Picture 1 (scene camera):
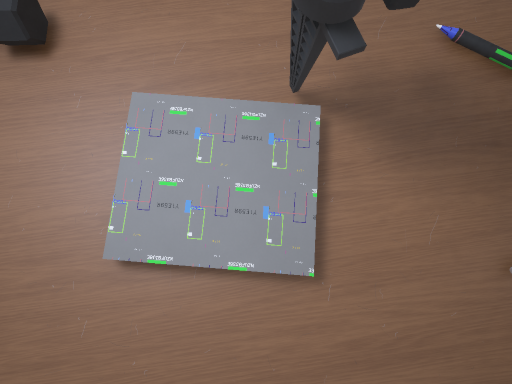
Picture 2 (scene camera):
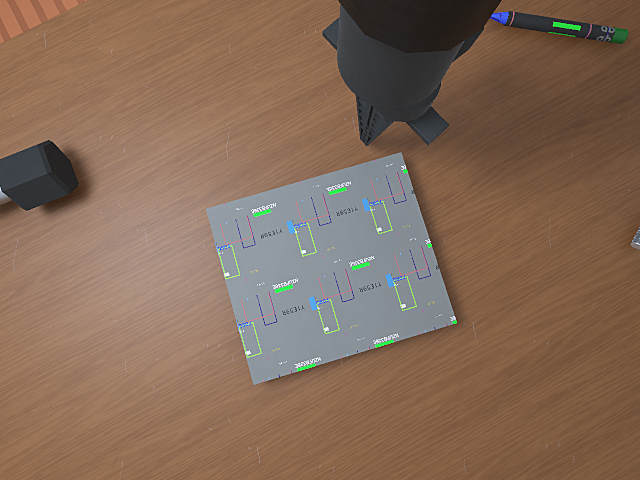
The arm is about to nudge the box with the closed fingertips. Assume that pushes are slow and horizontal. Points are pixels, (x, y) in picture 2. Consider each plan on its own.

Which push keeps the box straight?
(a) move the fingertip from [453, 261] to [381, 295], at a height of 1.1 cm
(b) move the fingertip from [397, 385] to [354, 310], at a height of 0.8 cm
(b)
